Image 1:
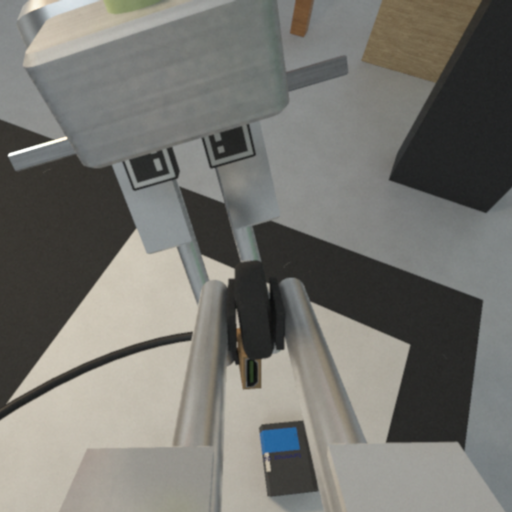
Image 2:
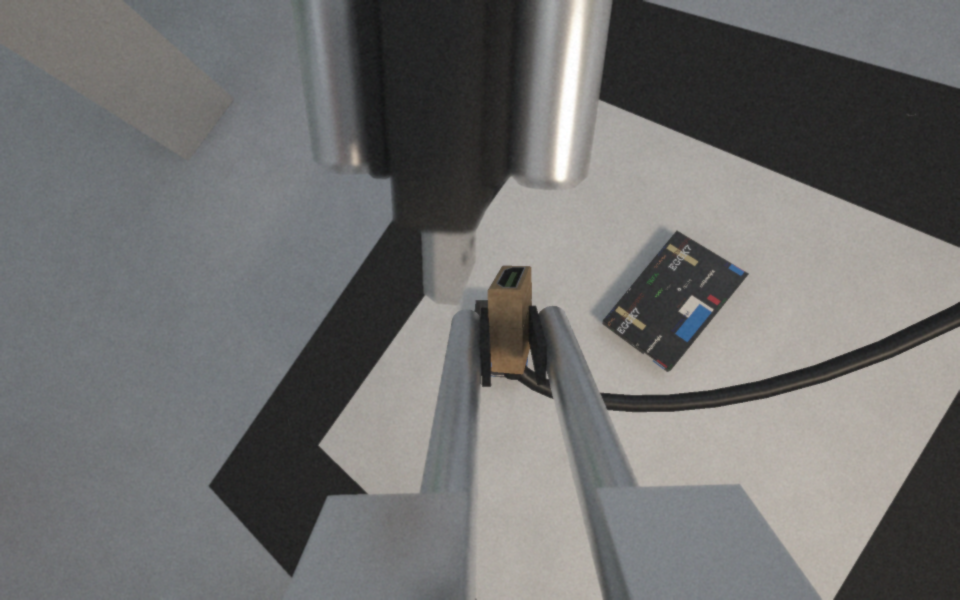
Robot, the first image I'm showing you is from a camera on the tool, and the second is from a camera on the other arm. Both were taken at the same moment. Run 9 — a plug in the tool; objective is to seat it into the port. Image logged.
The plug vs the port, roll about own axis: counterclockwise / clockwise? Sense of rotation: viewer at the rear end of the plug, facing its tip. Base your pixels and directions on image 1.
counterclockwise
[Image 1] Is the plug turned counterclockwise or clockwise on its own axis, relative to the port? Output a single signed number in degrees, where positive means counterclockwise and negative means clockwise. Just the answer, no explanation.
7
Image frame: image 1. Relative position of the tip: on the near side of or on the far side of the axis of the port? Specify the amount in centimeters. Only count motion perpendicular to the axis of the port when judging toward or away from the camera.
near side, 5.22 cm
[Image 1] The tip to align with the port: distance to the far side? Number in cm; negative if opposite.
5.22
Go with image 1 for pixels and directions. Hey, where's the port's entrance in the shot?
(252, 373)
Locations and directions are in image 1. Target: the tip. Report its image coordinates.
(251, 279)
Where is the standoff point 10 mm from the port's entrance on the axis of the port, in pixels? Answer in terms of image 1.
(255, 388)
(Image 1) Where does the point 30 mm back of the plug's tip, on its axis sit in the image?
(255, 324)
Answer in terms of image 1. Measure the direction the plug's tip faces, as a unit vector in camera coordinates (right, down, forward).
[0.01, -0.39, 0.92]
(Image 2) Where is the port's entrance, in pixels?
(510, 276)
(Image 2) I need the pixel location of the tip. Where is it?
(450, 280)
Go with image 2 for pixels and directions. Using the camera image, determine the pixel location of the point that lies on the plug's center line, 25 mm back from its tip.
(449, 54)
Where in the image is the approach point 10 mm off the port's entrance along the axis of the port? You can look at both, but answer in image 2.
(509, 239)
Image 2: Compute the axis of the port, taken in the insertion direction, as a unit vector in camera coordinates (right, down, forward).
[0.06, 0.91, 0.41]
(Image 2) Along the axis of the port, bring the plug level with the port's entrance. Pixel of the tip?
(462, 404)
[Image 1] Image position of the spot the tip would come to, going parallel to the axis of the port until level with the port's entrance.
(244, 258)
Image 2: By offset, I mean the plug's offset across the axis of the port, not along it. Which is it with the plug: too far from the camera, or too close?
Too close to the camera, 51.8 mm.
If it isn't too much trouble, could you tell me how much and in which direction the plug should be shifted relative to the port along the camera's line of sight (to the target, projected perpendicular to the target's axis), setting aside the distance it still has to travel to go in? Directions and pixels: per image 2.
51.8 mm away from the camera
